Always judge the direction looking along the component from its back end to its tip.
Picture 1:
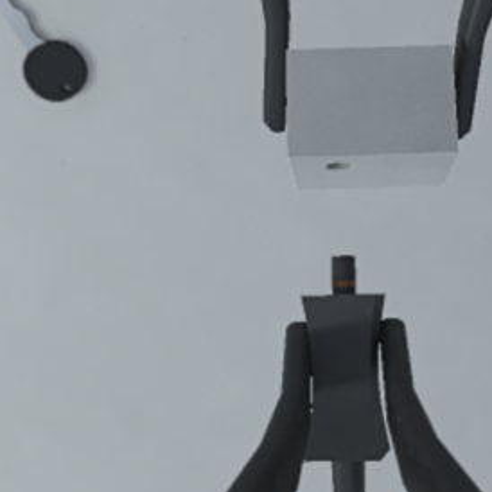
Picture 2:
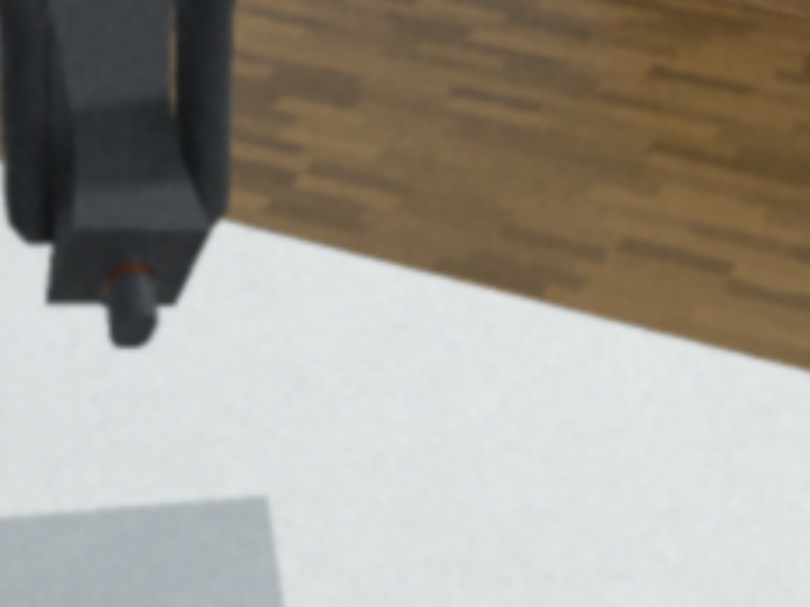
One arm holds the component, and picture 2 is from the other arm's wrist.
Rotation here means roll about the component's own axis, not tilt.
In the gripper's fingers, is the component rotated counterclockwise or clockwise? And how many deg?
Counterclockwise, 10°
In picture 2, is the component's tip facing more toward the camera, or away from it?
Toward
